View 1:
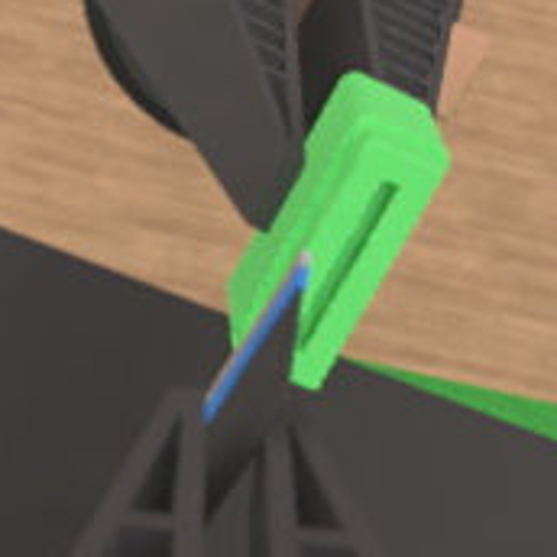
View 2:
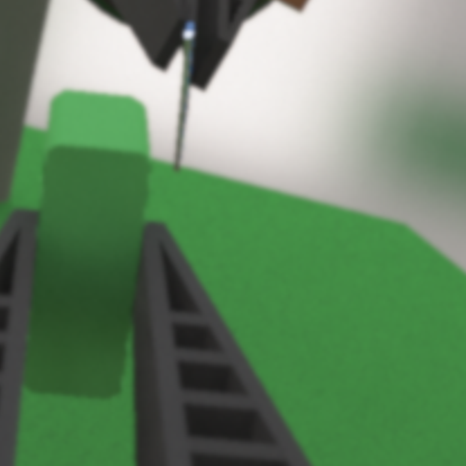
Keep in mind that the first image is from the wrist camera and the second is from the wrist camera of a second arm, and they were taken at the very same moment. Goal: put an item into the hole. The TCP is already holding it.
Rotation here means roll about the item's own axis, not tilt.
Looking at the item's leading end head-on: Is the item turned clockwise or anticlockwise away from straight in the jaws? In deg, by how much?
Anticlockwise, 24.2°
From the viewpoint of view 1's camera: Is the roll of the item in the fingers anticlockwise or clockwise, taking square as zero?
Clockwise
